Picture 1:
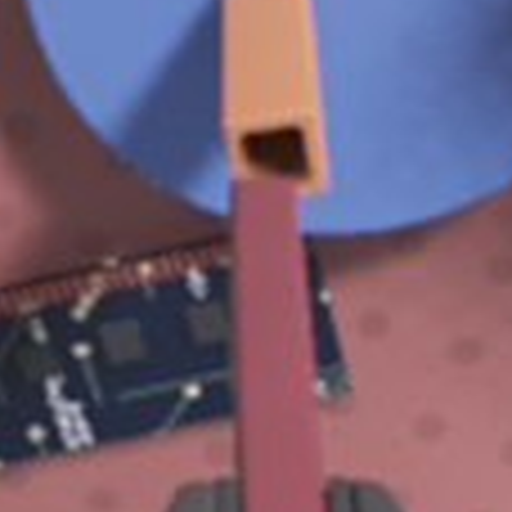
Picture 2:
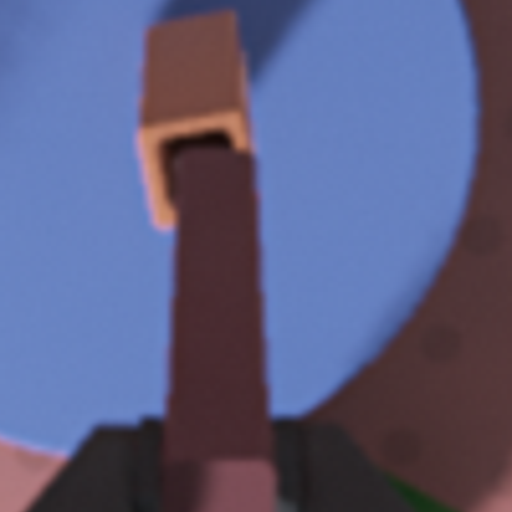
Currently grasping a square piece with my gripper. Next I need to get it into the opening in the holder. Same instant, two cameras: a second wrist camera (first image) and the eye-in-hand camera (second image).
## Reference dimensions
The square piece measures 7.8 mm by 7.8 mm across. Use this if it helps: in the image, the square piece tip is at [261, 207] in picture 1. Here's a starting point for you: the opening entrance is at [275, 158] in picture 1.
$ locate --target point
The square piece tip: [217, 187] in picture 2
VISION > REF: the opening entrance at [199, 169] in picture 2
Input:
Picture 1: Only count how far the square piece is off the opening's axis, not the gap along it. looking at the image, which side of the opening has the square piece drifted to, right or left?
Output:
left
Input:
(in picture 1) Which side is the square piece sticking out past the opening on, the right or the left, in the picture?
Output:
left
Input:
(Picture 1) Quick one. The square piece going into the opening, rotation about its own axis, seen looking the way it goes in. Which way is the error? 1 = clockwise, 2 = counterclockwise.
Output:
1
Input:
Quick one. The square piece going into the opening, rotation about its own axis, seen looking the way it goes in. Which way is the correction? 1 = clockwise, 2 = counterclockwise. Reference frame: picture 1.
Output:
2
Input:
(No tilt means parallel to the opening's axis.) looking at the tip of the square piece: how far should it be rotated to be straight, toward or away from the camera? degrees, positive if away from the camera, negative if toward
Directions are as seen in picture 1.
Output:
-2°
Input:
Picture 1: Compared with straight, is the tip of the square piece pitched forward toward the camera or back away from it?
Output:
The tip is pitched back away from the camera.
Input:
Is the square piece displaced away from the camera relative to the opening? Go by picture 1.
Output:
Yes
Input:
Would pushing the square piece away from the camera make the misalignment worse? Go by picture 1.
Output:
Yes
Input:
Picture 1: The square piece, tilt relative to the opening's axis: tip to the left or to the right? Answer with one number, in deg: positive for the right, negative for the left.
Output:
-1
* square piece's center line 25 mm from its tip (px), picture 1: [268, 313]
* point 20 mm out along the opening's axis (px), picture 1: [278, 238]
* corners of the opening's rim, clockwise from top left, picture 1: [236, 133], [303, 122], [313, 182], [247, 193]
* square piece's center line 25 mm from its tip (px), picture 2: [217, 274]
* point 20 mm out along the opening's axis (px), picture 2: [200, 226]
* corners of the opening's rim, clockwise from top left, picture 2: [153, 138], [231, 124], [245, 200], [167, 214]
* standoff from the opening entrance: 10.6 mm
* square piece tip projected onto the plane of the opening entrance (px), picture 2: [216, 158]
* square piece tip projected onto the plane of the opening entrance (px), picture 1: [260, 166]
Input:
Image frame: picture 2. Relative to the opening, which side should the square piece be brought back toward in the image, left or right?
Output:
Left
